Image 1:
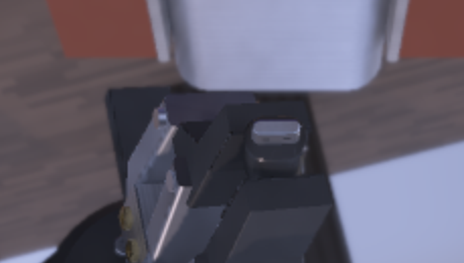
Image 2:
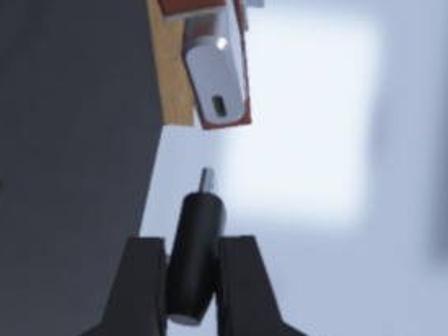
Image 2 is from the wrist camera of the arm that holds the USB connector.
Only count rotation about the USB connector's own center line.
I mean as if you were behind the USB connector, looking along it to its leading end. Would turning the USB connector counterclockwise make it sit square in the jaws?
No
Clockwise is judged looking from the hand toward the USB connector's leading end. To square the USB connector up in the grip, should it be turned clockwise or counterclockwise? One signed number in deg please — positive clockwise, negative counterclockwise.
12
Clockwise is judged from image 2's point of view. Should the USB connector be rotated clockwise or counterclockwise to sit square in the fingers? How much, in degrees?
12° clockwise
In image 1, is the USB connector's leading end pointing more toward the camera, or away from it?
Toward
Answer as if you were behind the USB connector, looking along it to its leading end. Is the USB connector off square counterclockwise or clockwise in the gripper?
Counterclockwise
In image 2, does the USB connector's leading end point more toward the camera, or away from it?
Away
